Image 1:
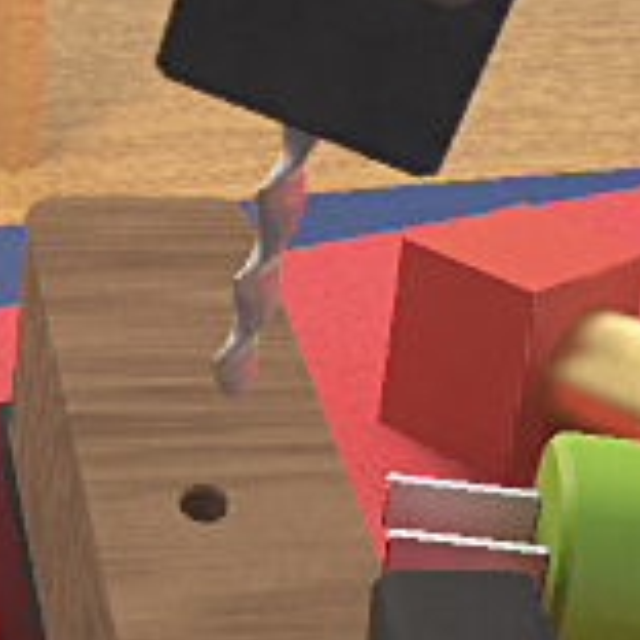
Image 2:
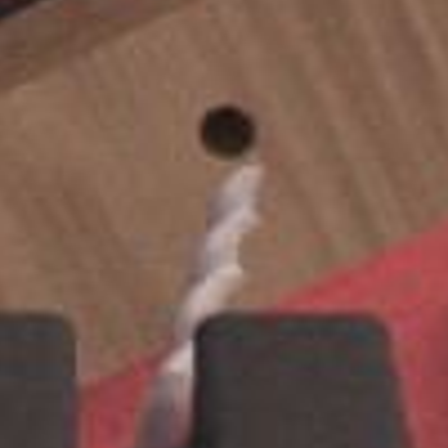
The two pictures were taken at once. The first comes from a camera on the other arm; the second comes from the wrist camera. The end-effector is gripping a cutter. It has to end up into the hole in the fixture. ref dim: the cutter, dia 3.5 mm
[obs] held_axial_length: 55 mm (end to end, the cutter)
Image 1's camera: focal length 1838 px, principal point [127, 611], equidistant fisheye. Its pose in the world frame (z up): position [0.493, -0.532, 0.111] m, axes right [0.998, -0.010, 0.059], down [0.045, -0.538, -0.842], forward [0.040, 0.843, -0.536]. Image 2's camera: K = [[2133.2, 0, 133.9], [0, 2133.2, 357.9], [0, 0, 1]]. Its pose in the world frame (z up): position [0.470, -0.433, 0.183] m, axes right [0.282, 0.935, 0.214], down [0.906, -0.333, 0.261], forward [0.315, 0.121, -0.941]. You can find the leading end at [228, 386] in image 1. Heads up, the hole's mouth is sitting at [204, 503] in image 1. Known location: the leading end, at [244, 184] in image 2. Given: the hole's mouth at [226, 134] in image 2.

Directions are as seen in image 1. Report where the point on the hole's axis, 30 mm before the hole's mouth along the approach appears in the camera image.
[260, 189]
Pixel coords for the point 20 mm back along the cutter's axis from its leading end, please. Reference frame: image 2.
[204, 315]
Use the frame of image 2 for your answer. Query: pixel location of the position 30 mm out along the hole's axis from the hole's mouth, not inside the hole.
[247, 277]
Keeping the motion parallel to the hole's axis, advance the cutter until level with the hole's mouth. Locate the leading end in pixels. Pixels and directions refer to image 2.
[236, 135]
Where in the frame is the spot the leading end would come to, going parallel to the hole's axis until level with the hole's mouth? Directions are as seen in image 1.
[207, 498]
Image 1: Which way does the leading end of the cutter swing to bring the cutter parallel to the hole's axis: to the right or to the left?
right
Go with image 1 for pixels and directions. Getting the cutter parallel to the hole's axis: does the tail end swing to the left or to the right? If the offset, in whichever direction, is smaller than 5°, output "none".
none
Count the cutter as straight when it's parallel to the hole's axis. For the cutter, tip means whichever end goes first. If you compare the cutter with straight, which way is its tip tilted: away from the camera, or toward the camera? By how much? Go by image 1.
Away from the camera, 10 degrees
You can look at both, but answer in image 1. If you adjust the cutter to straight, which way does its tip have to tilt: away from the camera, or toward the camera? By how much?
Toward the camera, 10 degrees
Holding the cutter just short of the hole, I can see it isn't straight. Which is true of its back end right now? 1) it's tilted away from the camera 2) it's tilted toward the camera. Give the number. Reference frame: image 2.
1
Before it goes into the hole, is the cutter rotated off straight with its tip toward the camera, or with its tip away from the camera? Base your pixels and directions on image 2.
It's rotated with its tip toward the camera.
